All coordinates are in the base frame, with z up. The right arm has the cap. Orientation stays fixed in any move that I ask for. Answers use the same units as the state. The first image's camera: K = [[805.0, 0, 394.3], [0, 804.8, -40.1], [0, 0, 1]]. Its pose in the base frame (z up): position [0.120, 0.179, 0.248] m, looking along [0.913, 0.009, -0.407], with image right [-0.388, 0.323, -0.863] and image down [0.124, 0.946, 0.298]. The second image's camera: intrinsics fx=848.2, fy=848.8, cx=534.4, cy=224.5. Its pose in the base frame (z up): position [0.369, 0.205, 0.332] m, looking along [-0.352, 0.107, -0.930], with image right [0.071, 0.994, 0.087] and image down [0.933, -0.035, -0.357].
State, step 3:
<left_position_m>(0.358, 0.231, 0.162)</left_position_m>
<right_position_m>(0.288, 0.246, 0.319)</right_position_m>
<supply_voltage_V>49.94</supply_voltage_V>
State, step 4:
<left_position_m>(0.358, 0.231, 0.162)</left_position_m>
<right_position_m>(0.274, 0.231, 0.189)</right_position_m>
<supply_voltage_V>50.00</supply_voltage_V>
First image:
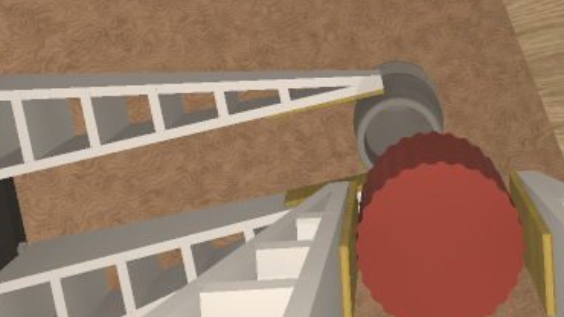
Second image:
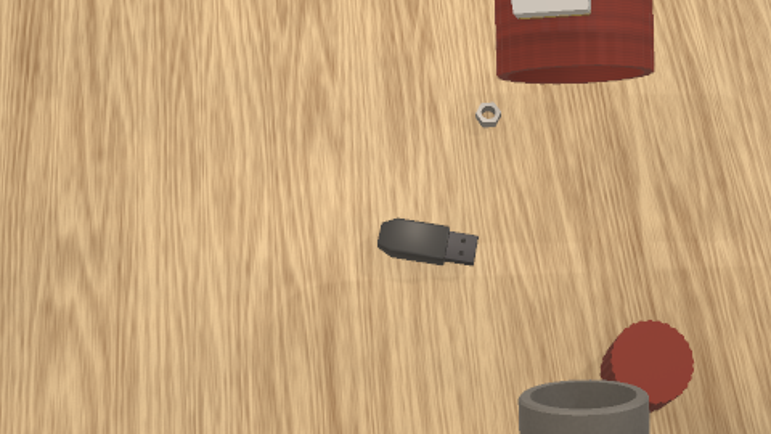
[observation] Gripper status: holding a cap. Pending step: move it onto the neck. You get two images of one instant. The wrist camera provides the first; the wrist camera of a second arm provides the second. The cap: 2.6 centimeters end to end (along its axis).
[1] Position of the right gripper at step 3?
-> (0.288, 0.246, 0.319)
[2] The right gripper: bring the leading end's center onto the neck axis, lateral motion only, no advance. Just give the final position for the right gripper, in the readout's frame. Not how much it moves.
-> (0.277, 0.230, 0.195)
